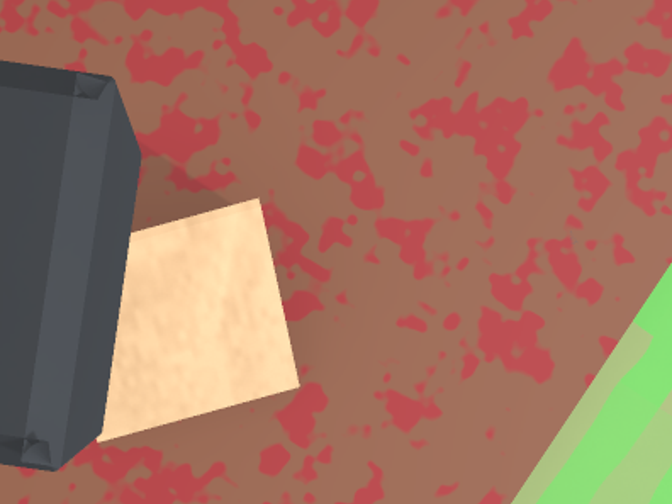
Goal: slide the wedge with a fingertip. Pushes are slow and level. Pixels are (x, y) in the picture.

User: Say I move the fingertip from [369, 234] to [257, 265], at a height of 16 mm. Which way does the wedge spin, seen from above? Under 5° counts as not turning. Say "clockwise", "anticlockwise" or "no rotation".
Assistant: no rotation
